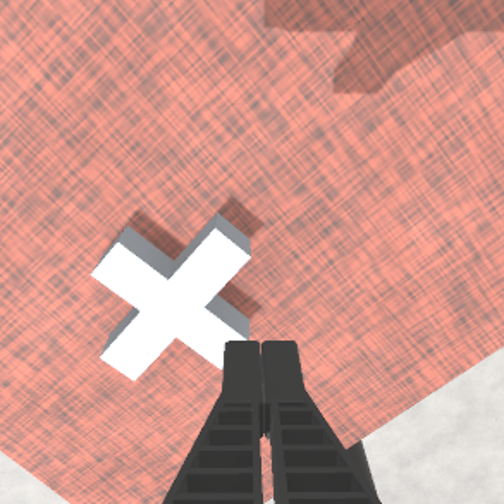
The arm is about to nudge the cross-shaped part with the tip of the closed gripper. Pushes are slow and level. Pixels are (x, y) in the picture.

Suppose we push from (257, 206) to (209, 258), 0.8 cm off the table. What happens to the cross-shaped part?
It slides along with almost no turn.
